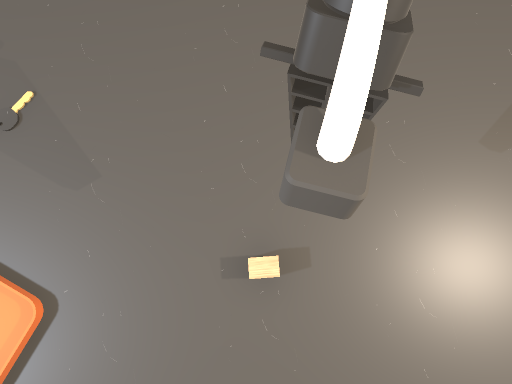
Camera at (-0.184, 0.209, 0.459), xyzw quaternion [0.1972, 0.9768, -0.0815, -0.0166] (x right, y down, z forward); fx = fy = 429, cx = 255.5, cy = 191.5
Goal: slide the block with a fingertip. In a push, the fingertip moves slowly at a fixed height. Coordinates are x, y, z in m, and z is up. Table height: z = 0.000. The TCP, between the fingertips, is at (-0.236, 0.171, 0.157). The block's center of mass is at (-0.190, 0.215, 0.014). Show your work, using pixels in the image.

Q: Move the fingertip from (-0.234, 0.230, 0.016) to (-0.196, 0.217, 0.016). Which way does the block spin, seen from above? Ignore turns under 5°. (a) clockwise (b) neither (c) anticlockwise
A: Center of mass: (263, 267)
Path: (308, 263) to (270, 266)
The line of the push goes through the center of mass.
That leaves almost no lever to turn it.
Answer: b
